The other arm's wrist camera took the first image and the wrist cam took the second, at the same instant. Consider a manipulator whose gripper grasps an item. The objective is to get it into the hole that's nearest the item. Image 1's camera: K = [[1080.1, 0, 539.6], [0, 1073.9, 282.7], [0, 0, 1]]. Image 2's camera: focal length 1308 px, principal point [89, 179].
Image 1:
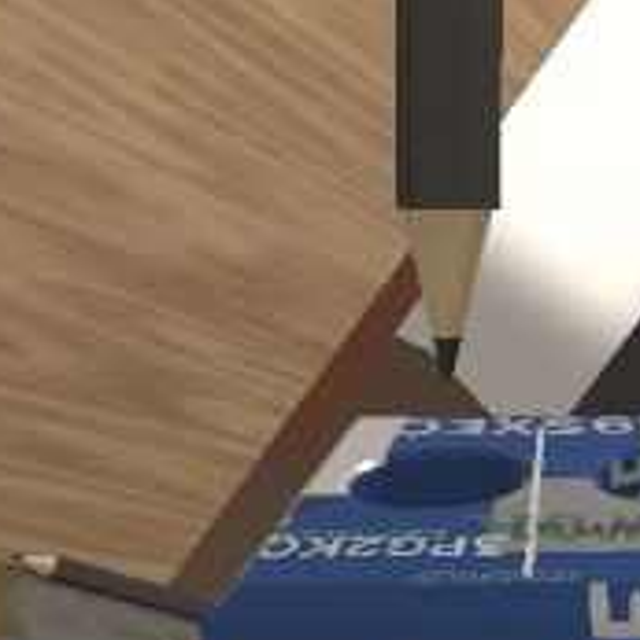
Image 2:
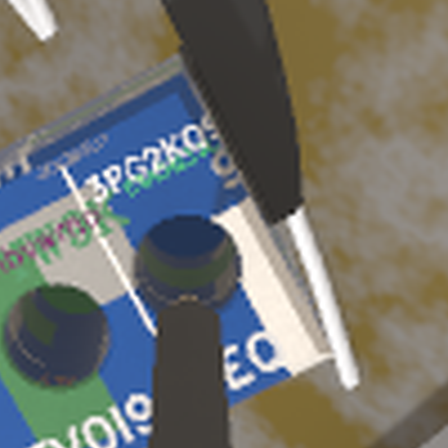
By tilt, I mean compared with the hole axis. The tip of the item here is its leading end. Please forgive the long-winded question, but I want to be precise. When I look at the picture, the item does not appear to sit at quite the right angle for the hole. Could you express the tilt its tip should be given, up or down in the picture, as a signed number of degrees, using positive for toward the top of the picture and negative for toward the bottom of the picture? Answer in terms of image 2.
-2.9°
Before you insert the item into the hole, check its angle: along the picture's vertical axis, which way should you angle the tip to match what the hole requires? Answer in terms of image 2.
Down
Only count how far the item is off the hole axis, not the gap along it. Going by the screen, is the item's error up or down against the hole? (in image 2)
The error is down on the screen.
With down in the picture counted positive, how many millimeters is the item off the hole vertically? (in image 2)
2.1 mm
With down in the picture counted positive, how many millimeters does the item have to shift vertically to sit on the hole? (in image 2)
-2.1 mm
